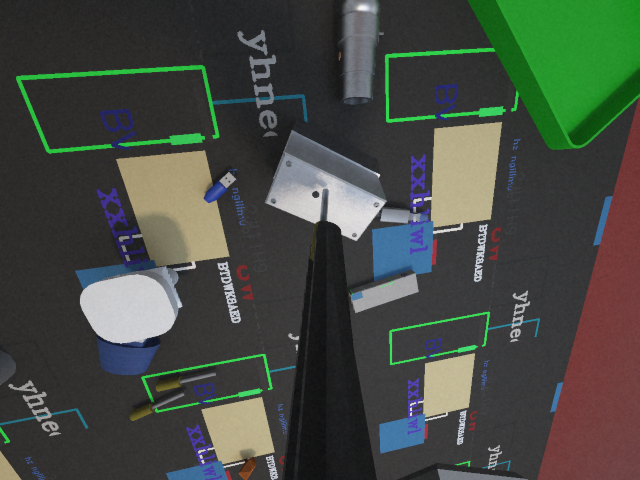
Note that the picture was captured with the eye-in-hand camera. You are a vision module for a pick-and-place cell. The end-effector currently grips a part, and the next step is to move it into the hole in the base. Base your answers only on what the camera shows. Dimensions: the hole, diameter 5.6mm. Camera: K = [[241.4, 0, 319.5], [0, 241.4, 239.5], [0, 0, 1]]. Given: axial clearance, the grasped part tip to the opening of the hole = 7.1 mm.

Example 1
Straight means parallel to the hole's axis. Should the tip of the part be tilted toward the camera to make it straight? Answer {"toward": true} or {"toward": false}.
{"toward": false}
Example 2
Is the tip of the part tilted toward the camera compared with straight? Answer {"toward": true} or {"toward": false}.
{"toward": true}
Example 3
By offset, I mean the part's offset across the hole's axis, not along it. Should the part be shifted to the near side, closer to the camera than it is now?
No
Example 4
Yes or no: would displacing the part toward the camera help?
No
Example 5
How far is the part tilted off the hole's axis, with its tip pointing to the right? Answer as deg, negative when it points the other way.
1
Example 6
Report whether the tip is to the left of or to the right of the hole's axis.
Right
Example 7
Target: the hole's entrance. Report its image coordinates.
[315, 194]
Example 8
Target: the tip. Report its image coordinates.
[325, 191]
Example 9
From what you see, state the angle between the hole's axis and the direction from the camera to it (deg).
28 degrees
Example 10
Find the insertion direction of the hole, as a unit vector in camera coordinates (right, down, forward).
[0.04, -0.62, 0.78]
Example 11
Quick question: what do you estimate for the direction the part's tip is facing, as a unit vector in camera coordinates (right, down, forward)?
[0.06, -0.67, 0.74]
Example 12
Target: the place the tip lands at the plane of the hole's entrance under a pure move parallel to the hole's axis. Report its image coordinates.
[325, 186]
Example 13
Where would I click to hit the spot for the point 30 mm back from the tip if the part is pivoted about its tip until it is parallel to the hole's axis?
[324, 215]
